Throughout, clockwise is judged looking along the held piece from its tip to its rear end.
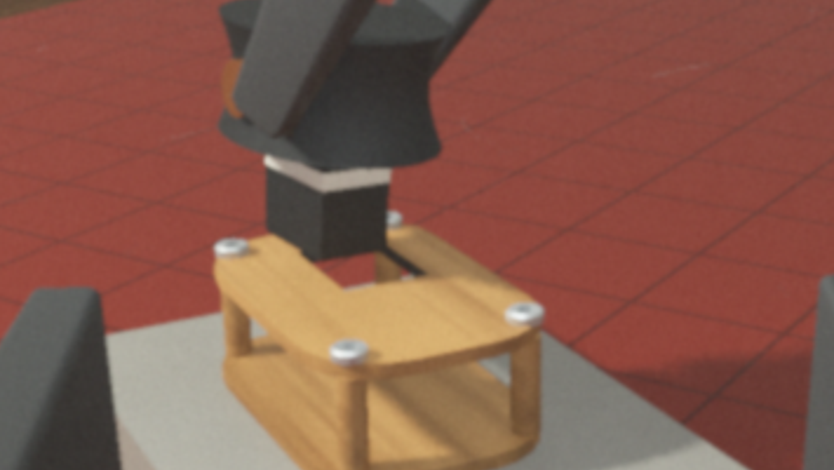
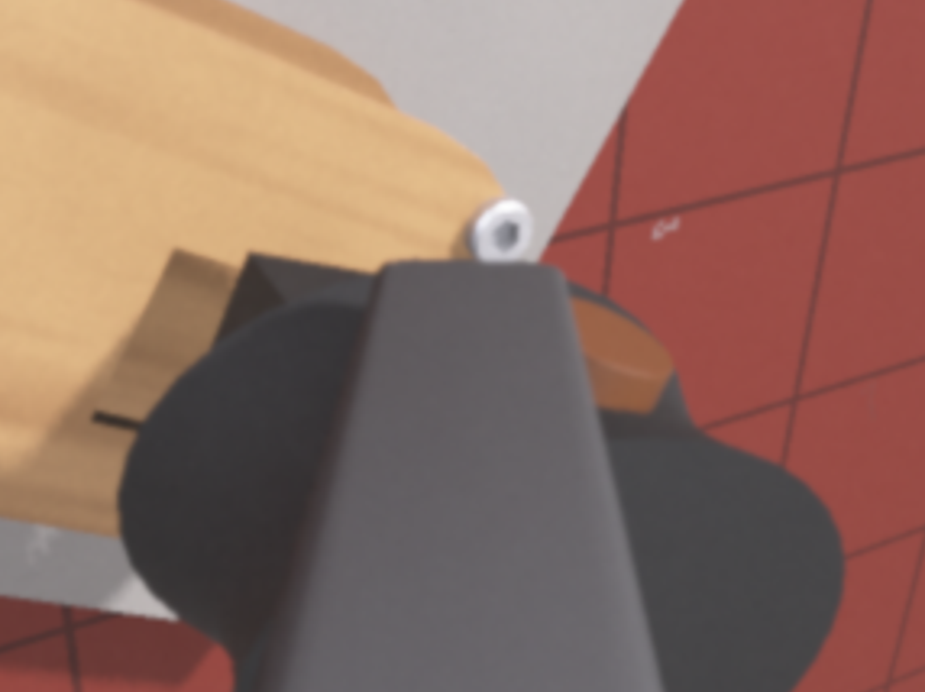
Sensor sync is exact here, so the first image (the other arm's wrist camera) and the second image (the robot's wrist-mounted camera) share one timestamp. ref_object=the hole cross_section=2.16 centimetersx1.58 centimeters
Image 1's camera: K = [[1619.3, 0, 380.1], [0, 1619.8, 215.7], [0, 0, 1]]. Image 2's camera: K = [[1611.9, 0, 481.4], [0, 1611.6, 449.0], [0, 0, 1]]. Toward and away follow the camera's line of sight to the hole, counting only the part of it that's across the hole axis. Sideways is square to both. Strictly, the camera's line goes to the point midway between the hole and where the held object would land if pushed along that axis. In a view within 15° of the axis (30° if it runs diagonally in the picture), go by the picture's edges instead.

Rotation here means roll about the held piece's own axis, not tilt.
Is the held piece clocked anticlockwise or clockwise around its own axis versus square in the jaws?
anticlockwise

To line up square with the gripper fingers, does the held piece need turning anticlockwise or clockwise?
clockwise
